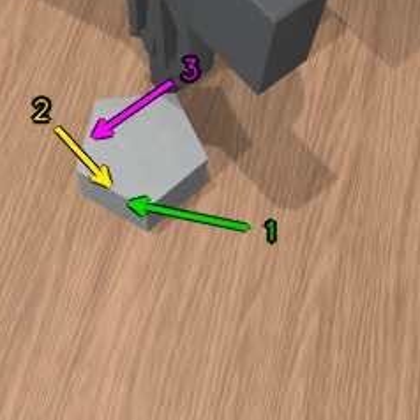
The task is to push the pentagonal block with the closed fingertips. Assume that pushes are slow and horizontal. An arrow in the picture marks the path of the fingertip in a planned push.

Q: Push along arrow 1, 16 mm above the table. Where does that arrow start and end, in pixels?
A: From (245, 227) to (131, 203)

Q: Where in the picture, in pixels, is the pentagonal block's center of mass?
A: (141, 158)

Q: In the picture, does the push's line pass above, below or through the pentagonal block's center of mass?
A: Below it

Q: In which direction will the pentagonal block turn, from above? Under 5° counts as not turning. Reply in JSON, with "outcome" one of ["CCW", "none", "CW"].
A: {"outcome": "CW"}
